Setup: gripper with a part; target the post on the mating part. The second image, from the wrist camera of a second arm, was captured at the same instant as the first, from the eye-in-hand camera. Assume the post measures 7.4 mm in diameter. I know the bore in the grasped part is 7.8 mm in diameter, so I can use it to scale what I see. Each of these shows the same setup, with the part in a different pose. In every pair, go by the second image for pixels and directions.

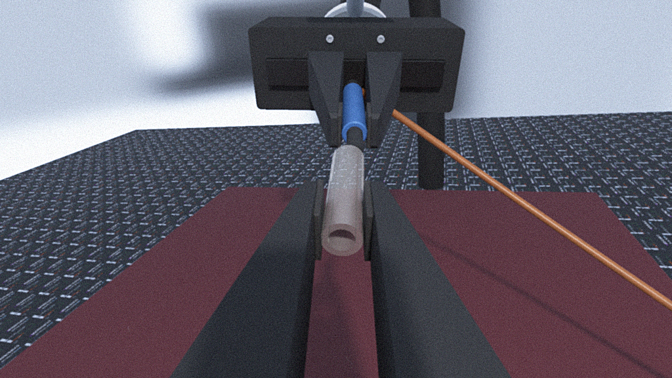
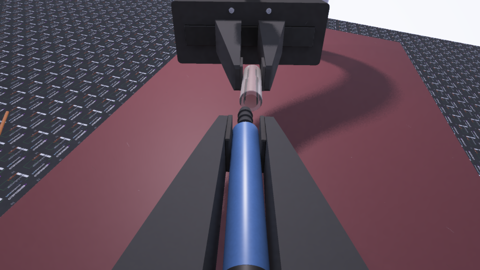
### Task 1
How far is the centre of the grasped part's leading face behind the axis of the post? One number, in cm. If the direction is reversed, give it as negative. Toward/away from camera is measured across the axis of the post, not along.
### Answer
-0.12

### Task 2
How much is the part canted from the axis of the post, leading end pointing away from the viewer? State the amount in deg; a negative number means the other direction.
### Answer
-3

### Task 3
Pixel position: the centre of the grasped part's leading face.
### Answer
[250, 101]

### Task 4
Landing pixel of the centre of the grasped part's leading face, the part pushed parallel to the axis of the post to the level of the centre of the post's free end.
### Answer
[251, 109]

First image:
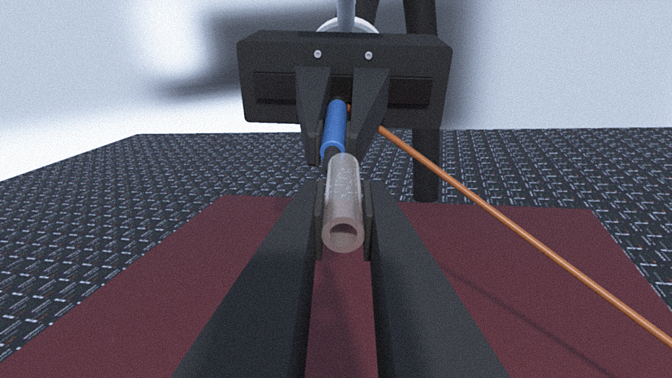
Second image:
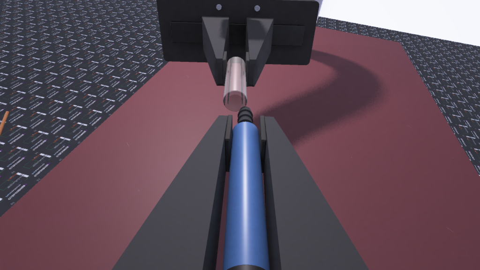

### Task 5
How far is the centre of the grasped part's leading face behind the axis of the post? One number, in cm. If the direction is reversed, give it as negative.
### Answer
-0.40

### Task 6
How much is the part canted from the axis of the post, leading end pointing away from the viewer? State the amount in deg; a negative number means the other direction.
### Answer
2

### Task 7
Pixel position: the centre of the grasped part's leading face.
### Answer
[235, 101]

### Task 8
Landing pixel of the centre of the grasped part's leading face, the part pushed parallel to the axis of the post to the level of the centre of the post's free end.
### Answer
[235, 104]

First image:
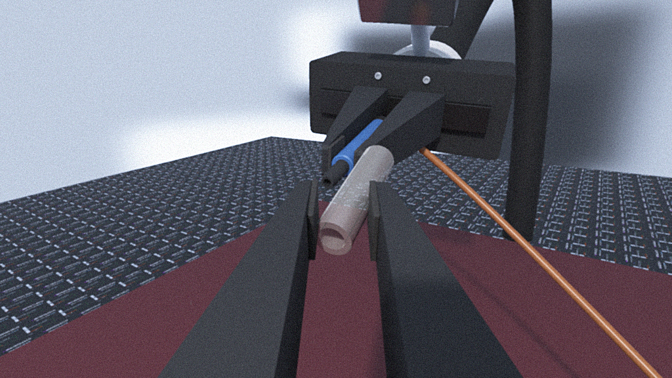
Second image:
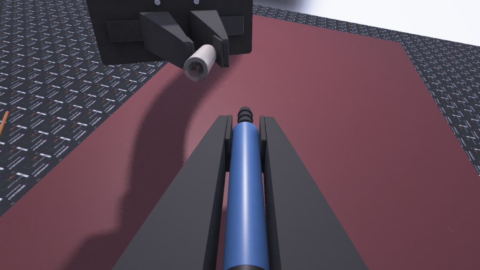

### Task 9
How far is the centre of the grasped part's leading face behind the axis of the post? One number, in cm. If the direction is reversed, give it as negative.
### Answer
-1.32

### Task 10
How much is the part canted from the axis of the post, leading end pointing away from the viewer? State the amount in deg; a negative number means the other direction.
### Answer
-8

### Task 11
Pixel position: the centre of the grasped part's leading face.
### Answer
[195, 69]

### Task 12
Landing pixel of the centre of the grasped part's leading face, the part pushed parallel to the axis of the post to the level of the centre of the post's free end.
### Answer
[193, 75]

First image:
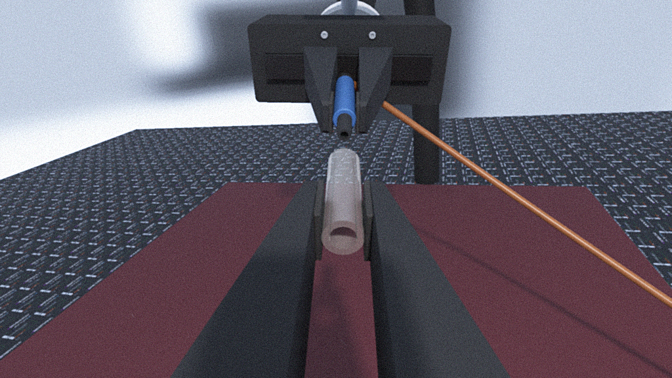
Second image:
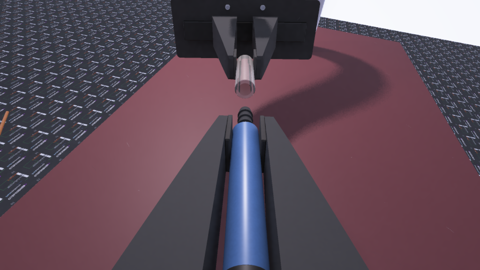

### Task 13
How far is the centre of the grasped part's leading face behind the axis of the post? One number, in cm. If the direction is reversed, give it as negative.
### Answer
0.00

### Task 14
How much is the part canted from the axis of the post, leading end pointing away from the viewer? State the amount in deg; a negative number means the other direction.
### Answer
0

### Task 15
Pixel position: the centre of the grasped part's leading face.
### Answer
[245, 89]

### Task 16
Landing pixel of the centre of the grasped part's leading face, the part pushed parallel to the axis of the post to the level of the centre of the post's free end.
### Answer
[245, 111]

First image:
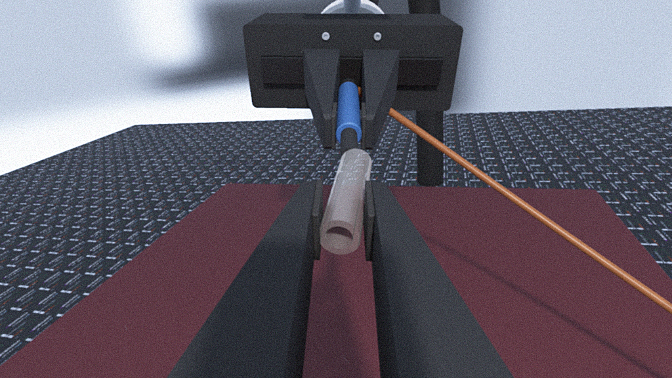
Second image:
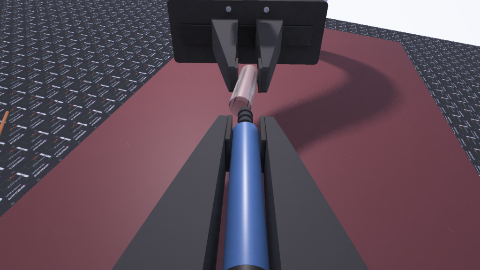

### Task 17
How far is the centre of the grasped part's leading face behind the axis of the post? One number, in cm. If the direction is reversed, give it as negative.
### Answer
0.05

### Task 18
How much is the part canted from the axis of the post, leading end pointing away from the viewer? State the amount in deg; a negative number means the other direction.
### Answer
1

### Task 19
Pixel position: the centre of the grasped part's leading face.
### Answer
[239, 106]

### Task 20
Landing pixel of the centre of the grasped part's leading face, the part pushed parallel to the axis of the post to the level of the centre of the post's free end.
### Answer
[239, 112]
